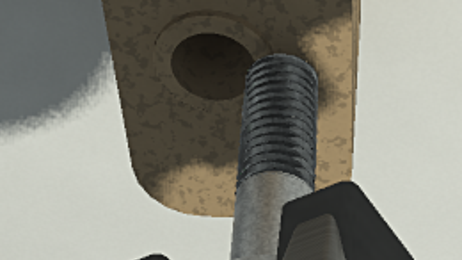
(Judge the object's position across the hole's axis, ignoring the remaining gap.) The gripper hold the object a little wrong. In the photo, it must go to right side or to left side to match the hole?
Left side
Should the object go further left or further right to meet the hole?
left
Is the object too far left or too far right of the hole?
right
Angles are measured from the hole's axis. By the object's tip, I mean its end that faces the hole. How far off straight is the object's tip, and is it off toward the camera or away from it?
2.8°, toward the camera
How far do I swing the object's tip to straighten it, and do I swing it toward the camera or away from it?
2.8°, away from the camera
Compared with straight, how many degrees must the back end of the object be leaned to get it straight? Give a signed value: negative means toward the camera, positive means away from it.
-2.8°
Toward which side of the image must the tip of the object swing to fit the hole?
Right
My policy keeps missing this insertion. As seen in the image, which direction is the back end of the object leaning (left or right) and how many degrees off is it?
Right, 2.6 degrees
